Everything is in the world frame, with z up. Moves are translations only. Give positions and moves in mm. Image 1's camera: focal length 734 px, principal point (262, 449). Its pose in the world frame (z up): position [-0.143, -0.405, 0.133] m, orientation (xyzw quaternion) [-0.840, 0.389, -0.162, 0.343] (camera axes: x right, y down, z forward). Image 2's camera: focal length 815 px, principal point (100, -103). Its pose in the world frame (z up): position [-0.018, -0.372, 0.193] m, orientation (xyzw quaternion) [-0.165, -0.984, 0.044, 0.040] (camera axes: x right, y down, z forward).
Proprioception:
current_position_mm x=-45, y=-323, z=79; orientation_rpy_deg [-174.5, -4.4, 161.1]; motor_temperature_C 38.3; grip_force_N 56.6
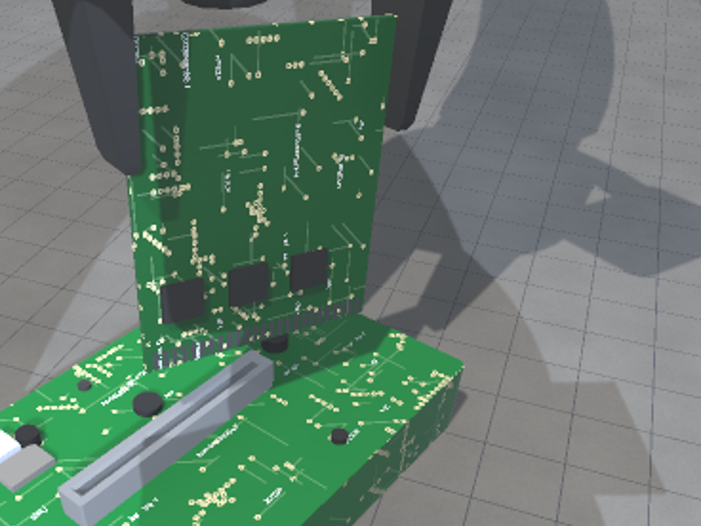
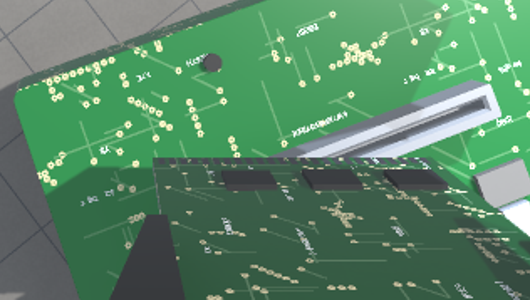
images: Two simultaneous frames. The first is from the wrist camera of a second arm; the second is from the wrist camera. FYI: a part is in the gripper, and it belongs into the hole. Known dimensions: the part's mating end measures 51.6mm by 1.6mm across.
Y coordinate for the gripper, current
-323 mm

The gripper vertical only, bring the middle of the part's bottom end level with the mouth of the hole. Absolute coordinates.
x=-45, y=-323, z=65
